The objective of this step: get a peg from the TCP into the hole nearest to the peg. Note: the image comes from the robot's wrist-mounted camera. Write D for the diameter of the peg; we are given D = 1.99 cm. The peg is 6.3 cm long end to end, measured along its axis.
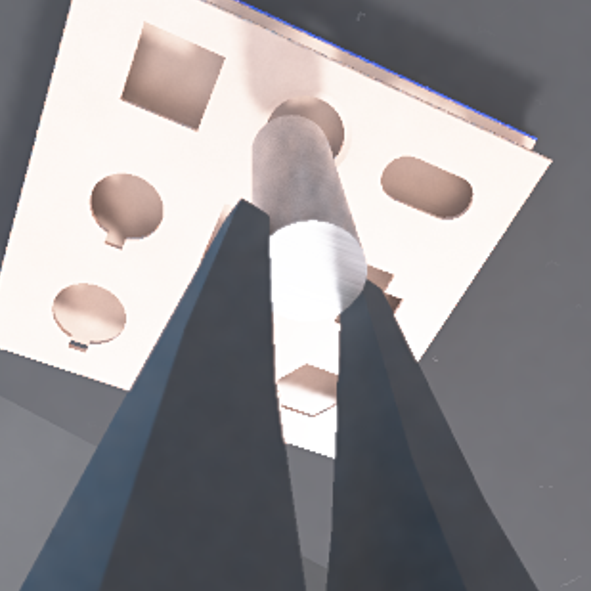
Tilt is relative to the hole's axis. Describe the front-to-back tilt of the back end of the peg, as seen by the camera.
Leaning toward the camera
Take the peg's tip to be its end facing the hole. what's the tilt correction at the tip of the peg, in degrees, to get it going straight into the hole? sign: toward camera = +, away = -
+2.0°
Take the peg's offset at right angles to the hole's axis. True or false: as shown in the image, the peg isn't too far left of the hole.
False
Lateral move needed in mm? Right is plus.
3.6 mm
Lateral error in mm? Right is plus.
-3.6 mm
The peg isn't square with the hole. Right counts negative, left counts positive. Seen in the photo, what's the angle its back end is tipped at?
-4.2°
